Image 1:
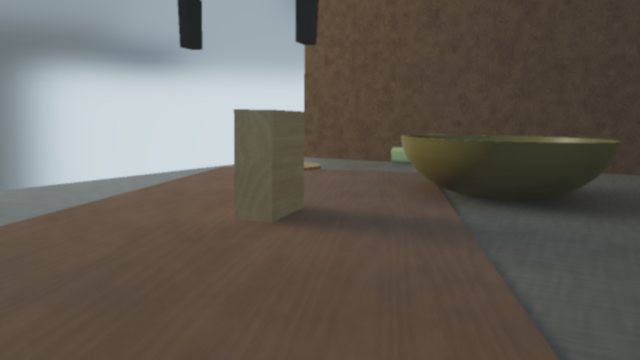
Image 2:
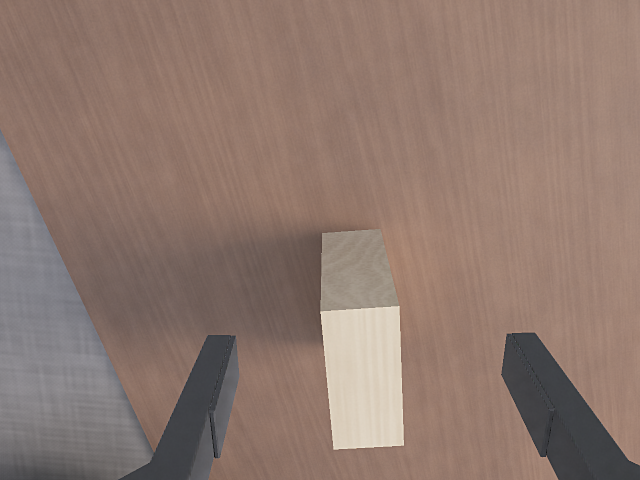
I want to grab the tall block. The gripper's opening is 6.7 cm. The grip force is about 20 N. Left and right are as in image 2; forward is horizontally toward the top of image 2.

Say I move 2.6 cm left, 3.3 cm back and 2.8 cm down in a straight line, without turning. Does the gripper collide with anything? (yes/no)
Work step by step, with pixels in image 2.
Path of the gripper's tip: (370, 355) to (278, 391)
Height above the table: 10.2 cm to 7.4 cm
Nothing is in the way.
Answer: no
